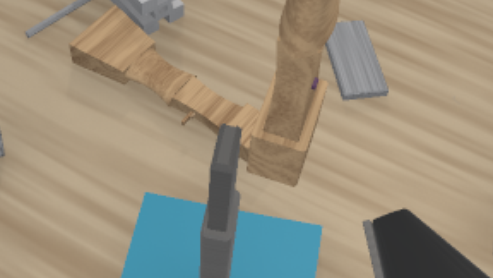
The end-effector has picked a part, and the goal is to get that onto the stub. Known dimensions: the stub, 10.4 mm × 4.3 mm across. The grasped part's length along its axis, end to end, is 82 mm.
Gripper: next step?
Twist the part 8° counterclockwise, as seen from its top. Shift the part 11 mm left and 2 mm closer to the camera. Then push it straight on.
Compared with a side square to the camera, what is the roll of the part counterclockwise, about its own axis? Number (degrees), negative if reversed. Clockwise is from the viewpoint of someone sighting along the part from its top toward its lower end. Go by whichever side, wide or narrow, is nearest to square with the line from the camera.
-6
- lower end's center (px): (282, 146)
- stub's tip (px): (226, 145)
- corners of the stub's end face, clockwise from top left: (221, 122), (240, 125), (231, 169), (211, 165)
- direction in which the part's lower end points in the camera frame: [-0.05, 0.60, 0.80]
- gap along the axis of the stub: 0 mm
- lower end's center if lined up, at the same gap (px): (226, 144)
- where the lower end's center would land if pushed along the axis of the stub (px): (282, 146)
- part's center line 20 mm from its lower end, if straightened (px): (296, 82)
